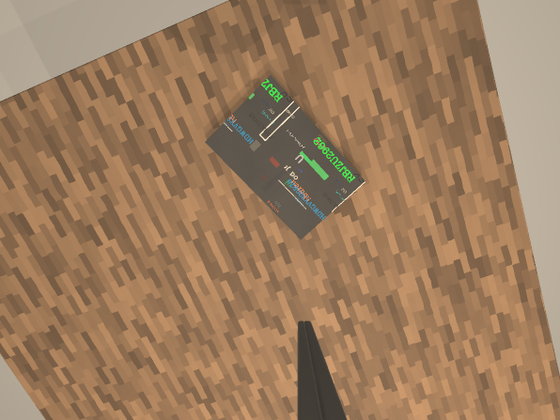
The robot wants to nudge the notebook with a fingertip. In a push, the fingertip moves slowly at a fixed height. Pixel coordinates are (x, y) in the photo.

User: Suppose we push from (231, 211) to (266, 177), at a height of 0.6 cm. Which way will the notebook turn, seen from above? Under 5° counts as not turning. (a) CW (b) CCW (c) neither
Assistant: c
